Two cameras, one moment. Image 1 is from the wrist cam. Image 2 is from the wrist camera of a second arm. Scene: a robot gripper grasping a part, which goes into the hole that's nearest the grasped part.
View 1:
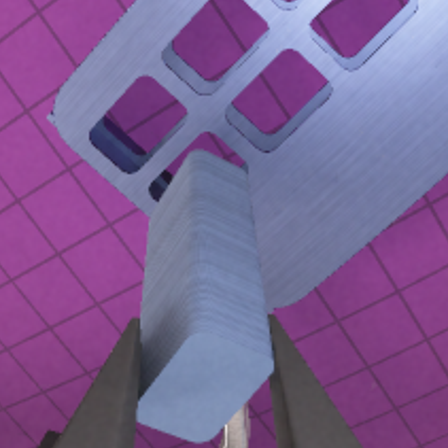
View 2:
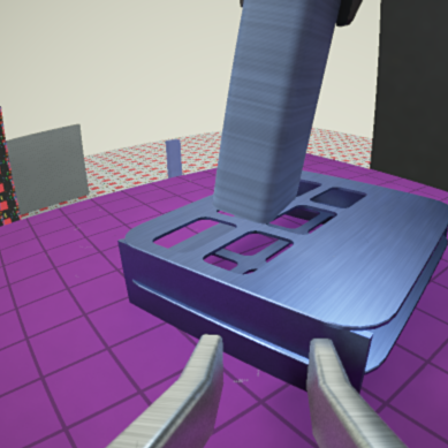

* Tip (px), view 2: [256, 200]
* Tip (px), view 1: [197, 199]
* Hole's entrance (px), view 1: [197, 180]

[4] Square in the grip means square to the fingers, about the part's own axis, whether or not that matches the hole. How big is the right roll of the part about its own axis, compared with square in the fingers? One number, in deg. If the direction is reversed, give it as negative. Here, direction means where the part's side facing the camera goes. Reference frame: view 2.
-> -30.9
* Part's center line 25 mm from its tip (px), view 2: [267, 143]
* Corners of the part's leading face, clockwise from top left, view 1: [194, 144], [252, 174], [201, 249], [144, 223]
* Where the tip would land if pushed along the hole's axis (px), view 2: [256, 247]

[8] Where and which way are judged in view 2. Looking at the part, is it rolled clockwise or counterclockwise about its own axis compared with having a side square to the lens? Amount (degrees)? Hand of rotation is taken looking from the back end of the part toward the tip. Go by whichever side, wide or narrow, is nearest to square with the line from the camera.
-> 20.0° clockwise
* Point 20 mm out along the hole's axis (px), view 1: [190, 200]
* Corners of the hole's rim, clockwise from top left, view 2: [197, 259], [252, 228], [298, 241], [246, 277]
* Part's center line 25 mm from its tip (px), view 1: [198, 236]

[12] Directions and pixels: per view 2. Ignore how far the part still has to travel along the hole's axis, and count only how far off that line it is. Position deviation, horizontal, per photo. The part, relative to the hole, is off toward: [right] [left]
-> Right

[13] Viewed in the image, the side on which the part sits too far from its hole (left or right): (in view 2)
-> Right
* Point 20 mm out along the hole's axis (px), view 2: [249, 206]

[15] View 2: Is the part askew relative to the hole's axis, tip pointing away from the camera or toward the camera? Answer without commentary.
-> Away
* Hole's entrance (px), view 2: [250, 250]

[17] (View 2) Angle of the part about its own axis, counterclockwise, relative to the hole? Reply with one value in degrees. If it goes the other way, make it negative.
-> 12.1

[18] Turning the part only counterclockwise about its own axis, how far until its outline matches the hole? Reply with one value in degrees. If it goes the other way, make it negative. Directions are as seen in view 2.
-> -12.1

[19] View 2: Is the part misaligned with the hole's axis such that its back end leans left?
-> No
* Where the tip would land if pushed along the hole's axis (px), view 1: [205, 176]
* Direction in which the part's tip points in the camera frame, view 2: [-0.18, 0.81, 0.56]
